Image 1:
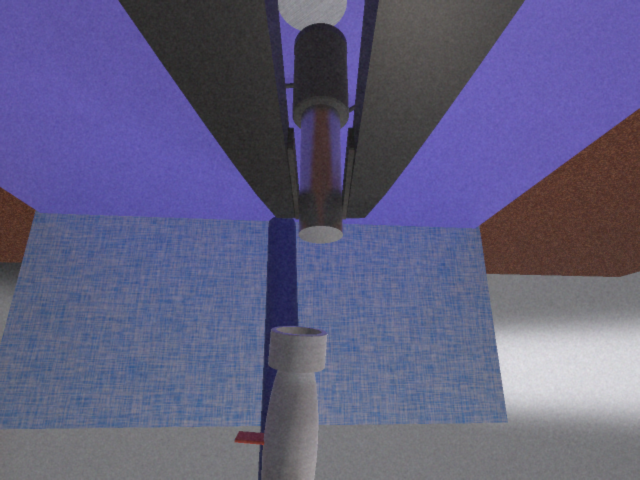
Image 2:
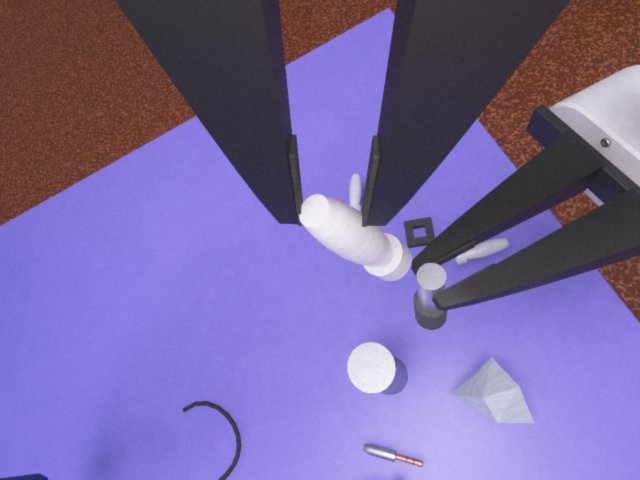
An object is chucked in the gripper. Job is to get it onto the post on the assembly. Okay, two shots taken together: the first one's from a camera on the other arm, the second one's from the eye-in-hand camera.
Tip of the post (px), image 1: (320, 235)
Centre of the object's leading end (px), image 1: (299, 330)
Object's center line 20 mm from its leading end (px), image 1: (294, 393)
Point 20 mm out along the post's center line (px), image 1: (320, 297)
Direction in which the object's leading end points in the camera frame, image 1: [0.07, -0.99, 0.08]
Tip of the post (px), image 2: (431, 276)
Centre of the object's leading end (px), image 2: (391, 260)
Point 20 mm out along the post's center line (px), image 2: (431, 261)
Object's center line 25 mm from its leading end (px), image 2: (366, 244)
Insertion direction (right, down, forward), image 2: [0.25, 0.40, 0.88]
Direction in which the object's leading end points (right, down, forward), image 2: [0.53, 0.29, 0.79]
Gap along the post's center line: 27.1 mm
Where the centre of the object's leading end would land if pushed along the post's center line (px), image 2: (396, 280)
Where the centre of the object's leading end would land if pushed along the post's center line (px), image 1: (300, 252)
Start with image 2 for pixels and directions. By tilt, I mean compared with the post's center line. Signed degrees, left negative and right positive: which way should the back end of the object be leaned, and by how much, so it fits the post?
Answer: +18°
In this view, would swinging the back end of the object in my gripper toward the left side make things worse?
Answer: Yes
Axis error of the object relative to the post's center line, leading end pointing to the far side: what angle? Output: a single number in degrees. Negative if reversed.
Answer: 4
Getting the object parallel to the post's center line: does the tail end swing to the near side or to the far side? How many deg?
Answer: Far side, 4°
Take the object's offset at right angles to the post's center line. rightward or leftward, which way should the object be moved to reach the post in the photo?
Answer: rightward
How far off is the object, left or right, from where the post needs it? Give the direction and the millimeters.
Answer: 17.0 mm left
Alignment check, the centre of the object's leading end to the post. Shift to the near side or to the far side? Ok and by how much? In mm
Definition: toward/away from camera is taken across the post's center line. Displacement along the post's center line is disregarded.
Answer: Far side, 0.4 mm
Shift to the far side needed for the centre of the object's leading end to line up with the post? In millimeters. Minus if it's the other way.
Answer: 0.4
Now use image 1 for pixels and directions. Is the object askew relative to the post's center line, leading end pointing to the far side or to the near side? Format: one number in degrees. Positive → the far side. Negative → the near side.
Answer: -18
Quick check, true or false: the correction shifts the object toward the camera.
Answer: True
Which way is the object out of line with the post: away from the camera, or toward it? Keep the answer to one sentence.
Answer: It is out of line away from the camera.
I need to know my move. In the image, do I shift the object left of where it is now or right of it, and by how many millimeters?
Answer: Right of it, 6.6 mm
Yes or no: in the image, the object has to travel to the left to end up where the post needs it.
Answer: No
